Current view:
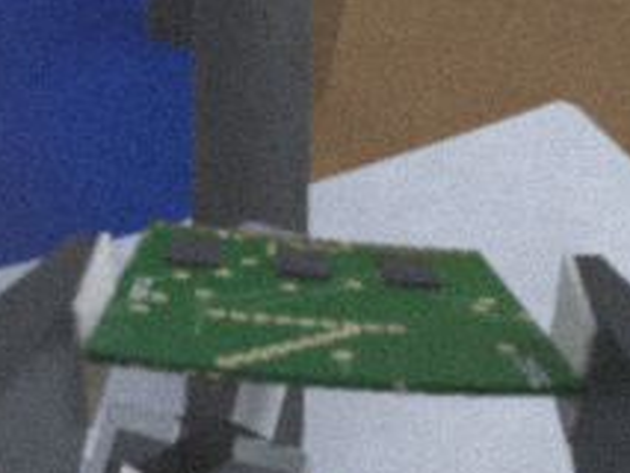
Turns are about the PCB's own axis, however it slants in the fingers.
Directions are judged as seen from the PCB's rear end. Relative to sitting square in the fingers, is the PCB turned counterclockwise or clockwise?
Clockwise

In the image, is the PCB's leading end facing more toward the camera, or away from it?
Away

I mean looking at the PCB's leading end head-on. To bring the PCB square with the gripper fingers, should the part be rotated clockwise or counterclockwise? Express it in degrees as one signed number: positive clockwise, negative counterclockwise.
4

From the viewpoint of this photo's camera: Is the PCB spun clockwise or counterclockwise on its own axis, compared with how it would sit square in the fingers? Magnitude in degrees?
Clockwise, 4 degrees
